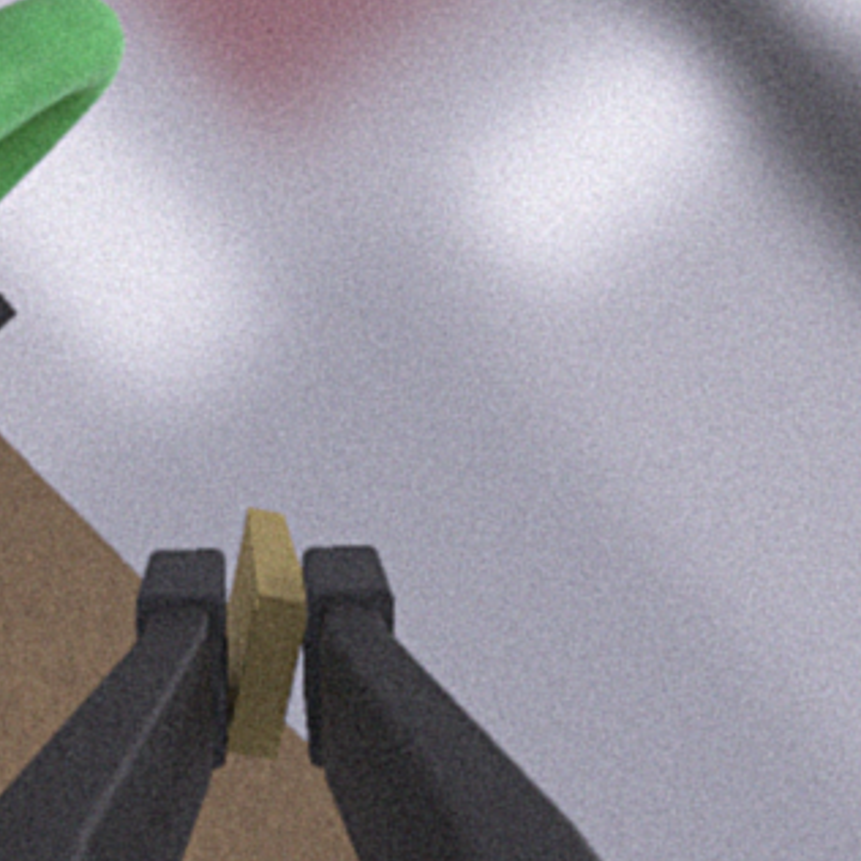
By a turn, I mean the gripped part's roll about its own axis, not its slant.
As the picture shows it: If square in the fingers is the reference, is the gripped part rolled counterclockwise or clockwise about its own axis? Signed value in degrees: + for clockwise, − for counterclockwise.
+12.6
